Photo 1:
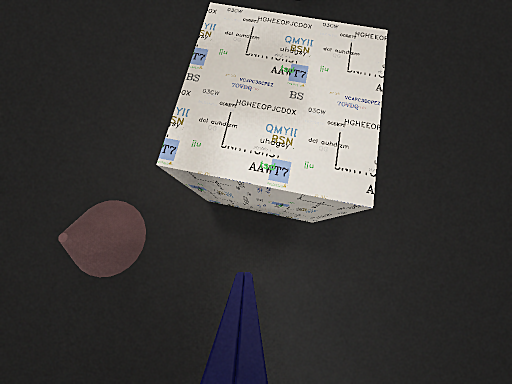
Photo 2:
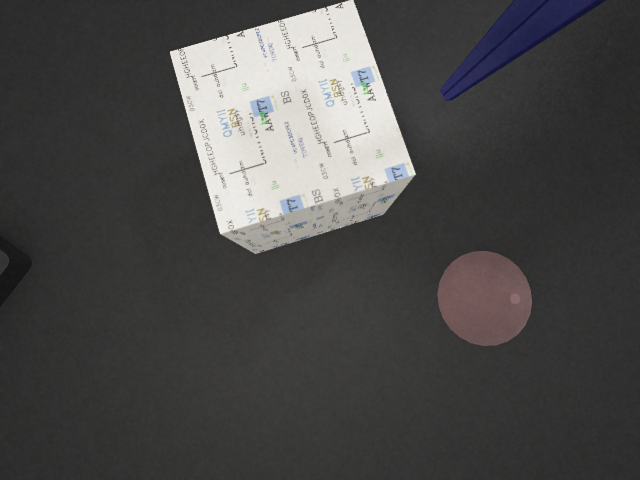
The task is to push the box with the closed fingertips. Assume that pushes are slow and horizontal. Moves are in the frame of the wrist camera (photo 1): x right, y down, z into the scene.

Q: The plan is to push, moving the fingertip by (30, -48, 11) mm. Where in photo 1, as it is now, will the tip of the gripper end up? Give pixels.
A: (294, 186)

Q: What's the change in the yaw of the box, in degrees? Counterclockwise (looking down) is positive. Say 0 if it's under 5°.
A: 9

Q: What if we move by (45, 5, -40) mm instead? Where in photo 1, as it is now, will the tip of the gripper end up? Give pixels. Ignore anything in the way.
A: (369, 337)

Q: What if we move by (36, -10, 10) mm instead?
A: (305, 251)

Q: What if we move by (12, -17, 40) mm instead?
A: (263, 229)
